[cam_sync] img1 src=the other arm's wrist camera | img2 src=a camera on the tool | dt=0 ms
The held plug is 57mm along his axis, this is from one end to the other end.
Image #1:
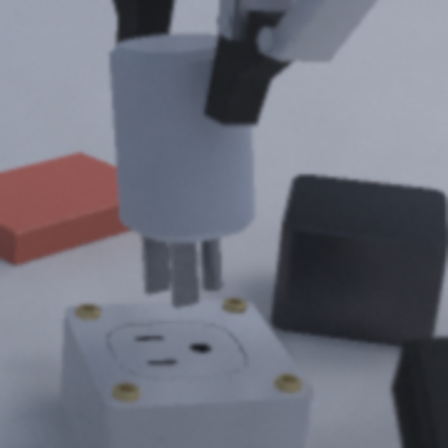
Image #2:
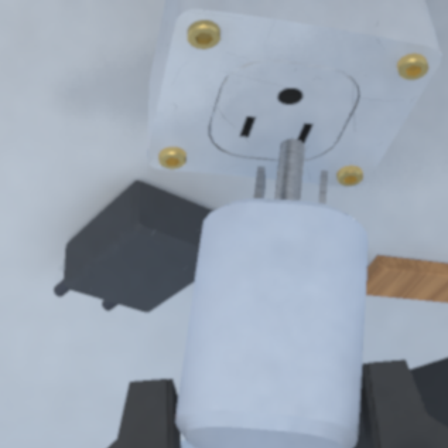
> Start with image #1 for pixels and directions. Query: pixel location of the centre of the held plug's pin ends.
(190, 294)

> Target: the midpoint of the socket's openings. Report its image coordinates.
(176, 349)

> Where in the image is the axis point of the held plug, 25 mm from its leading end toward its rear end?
(185, 188)

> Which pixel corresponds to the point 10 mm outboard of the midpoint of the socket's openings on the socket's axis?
(180, 310)

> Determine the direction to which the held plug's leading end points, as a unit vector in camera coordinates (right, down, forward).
[0.06, 0.93, 0.35]

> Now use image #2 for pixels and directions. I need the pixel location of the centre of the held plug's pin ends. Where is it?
(292, 161)

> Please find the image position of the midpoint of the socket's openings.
(282, 114)

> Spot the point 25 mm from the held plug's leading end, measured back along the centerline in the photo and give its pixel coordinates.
(282, 273)

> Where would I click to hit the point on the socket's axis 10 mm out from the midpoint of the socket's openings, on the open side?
(286, 151)

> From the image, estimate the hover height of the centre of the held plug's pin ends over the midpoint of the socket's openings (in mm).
14.3

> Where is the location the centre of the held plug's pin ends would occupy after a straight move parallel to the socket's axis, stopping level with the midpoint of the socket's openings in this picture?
(287, 108)

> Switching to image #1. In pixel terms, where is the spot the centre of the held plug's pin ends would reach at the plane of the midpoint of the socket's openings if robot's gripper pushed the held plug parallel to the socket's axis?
(185, 349)

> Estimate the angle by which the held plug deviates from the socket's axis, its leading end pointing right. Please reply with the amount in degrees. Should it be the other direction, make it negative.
+8

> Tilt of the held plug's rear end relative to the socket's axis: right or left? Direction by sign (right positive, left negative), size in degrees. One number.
-8

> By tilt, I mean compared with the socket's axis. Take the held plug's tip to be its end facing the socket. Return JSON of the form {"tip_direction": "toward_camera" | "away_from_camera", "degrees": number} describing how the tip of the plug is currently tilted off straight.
{"tip_direction": "toward_camera", "degrees": 6}

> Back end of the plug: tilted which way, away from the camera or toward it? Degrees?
Away from the camera, 6°

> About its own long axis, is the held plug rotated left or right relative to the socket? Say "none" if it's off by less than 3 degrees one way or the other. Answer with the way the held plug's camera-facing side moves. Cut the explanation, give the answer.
right

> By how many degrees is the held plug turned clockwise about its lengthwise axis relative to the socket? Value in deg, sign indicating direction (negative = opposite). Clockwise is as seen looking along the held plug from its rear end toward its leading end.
-16

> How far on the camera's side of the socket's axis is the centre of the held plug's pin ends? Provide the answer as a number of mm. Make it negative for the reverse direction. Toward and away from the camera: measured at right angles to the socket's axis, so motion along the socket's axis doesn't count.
-0.3

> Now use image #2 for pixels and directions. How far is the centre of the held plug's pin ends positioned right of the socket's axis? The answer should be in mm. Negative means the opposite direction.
+1.1
